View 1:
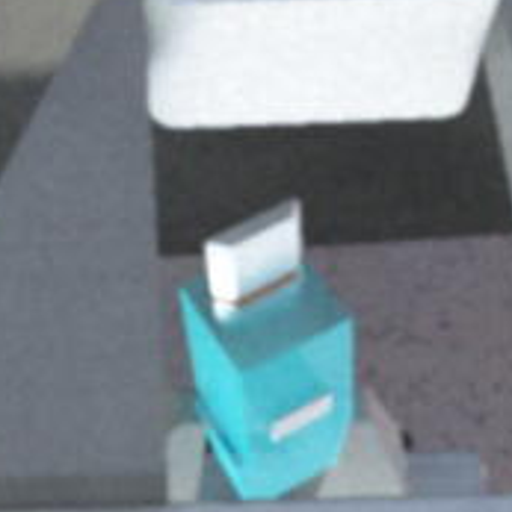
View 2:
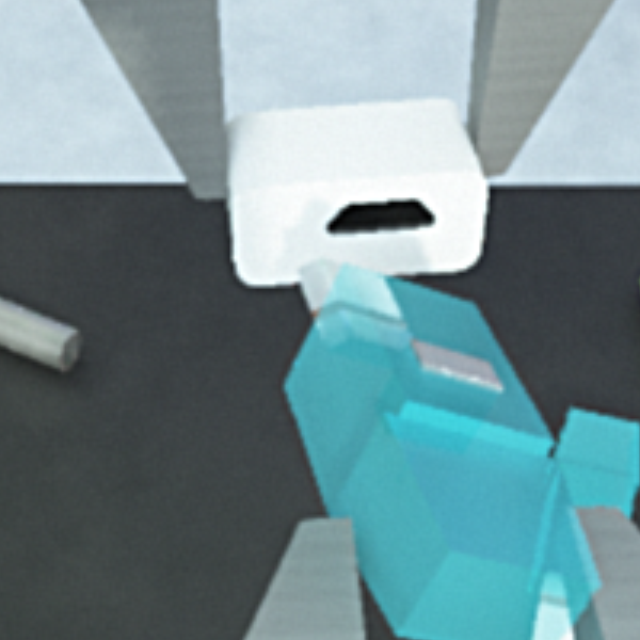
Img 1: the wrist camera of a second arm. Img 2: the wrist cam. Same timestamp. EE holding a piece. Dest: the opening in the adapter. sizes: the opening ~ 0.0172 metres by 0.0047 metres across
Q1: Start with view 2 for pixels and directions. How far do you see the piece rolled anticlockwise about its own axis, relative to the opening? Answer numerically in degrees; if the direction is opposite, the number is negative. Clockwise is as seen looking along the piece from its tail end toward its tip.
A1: -25.9
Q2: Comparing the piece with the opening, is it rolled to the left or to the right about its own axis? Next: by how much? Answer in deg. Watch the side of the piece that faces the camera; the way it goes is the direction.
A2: right, 25.9°
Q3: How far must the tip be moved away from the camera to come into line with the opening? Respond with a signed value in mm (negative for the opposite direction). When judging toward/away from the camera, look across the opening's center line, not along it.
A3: +8.8
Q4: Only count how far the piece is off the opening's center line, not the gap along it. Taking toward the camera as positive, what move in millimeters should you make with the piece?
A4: -8.8 mm
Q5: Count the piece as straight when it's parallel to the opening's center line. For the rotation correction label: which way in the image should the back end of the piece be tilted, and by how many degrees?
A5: Left, 6.7°
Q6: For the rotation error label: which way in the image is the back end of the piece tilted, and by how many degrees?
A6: Right, 6.7°
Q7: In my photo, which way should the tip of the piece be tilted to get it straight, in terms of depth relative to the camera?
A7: Toward the camera
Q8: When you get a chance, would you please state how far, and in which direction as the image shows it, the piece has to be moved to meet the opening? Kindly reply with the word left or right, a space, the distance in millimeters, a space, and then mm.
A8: right 7.3 mm
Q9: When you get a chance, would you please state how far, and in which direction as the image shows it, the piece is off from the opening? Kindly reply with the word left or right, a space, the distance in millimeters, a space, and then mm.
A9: left 7.3 mm
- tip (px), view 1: (257, 226)
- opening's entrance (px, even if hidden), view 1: (330, 79)
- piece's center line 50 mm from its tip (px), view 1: (272, 400)
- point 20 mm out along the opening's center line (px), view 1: (316, 165)
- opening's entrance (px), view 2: (381, 216)
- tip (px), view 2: (346, 275)
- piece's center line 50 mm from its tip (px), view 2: (441, 482)
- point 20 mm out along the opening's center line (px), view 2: (400, 289)
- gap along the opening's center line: 25.0 mm
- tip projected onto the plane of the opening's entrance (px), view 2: (326, 181)
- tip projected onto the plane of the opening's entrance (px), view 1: (267, 124)
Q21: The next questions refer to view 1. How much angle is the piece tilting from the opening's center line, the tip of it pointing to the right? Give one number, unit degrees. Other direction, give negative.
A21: -6.6
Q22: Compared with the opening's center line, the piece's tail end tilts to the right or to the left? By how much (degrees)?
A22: right, 6.6°
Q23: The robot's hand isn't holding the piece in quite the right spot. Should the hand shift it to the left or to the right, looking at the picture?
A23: It should shift it to the right.
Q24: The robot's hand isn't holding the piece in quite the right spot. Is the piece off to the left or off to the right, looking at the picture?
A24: It's off to the left.
